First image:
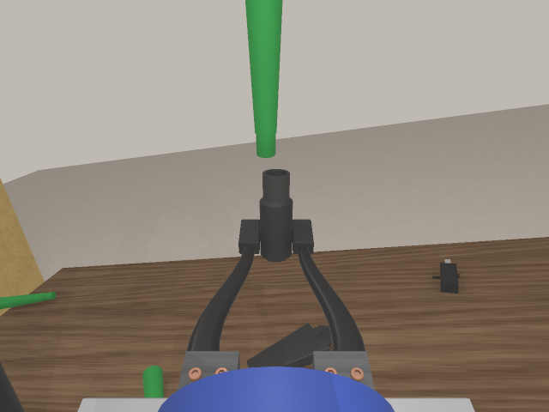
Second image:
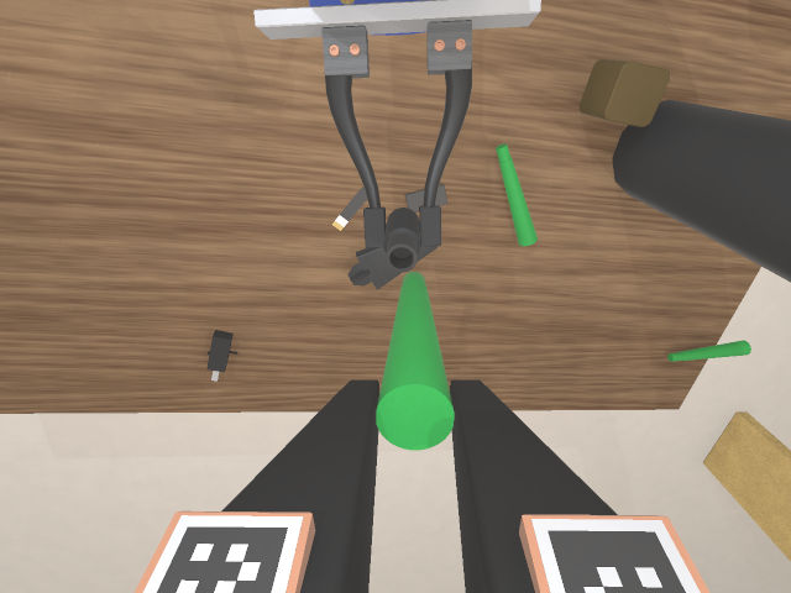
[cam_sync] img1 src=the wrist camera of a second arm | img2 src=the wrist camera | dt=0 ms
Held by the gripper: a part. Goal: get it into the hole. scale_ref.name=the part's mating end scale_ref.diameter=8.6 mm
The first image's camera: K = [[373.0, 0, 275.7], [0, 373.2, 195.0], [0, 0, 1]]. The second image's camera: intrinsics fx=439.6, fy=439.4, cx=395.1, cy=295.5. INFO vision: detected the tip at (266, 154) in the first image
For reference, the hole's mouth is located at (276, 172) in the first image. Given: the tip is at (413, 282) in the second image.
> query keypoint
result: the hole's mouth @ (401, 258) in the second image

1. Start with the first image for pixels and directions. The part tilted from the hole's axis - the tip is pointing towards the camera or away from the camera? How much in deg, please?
8 deg away

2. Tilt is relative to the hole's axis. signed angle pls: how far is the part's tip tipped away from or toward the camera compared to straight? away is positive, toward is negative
+8°
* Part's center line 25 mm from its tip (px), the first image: (265, 98)
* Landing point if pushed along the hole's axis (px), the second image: (413, 274)
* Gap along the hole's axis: 6.5 mm
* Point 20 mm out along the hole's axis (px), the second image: (400, 282)
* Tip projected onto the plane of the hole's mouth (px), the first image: (266, 168)
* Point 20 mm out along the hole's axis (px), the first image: (276, 127)

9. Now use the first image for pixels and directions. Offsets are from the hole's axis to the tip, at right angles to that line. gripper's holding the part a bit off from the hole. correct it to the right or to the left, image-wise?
to the right

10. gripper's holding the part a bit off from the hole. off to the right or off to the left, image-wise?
to the left
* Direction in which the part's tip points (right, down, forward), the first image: [0.00, 0.87, 0.49]

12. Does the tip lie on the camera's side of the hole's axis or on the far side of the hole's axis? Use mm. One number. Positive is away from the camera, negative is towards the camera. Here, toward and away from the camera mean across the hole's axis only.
7.0

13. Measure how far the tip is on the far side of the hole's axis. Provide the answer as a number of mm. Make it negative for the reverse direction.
7.0
